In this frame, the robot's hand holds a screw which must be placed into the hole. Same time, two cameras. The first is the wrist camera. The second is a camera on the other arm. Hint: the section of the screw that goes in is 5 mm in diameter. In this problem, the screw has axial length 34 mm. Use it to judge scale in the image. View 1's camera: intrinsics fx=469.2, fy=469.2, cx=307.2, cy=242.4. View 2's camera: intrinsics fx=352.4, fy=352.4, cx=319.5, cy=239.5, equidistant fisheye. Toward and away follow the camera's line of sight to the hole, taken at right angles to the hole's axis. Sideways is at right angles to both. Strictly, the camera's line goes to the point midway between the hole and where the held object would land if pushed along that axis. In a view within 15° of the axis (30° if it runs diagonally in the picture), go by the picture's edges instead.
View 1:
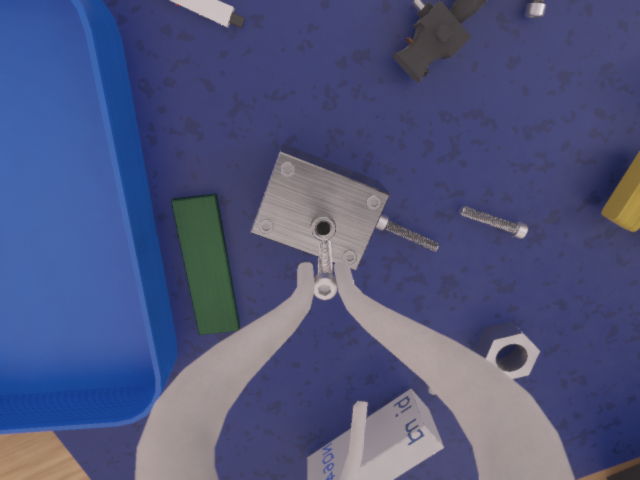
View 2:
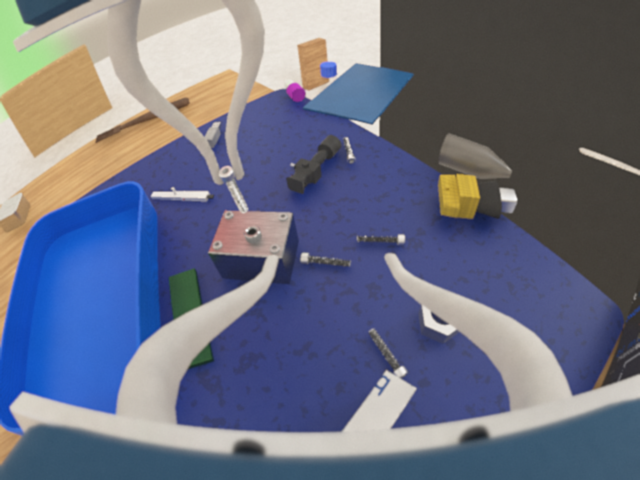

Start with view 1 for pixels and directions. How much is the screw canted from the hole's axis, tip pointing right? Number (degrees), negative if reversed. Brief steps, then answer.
Tip at (326, 245)
30 mm back along its center line: (324, 283)
If it were straight, that would be at (330, 274)
The difference has a component of 7.5 px left
At about 3.14 px/mm, that's 7.5 / 3.14 = 2.4 mm
Its tail end leans asin(2.4 / 30) = 5° that way, so its tip points right
Final answer: 5
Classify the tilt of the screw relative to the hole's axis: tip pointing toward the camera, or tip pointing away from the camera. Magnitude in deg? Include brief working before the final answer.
If it were straight, the screw would be seen about 19° from end-on
It's seen about 24° from end-on
Its tail end leans 24 - 19 = 5° away from the camera, so its tip points toward the camera
Final answer: toward, 5°
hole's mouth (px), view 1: (323, 229)
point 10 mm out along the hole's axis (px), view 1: (324, 236)
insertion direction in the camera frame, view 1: [-0.01, -0.31, 0.95]
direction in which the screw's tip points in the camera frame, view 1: [0.05, -0.41, 0.91]
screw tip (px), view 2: (244, 209)
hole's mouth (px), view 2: (251, 230)
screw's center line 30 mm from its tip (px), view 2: (227, 176)
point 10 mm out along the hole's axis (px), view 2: (247, 220)
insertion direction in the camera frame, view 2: [0.08, 0.62, 0.78]
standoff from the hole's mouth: 19.7 mm
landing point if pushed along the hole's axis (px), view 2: (251, 231)
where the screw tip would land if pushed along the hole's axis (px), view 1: (323, 230)
